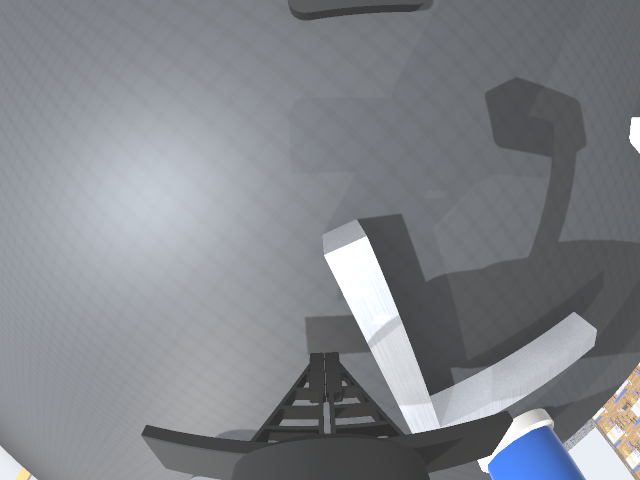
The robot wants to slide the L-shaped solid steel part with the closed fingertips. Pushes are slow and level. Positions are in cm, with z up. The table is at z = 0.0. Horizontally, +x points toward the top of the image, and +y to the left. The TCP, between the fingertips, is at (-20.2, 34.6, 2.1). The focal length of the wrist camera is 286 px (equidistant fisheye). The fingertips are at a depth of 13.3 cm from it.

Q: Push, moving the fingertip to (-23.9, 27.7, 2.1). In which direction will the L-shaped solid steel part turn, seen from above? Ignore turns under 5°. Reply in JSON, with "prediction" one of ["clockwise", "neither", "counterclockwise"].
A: {"prediction": "neither"}

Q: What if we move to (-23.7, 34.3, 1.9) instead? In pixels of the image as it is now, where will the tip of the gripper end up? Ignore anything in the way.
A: (330, 399)

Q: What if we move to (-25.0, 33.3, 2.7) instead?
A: (347, 423)

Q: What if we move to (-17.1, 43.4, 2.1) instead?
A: (147, 297)

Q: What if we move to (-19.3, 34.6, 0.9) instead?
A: (323, 329)

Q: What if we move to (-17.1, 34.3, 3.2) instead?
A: (335, 315)

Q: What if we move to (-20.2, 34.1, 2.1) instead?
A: (335, 357)
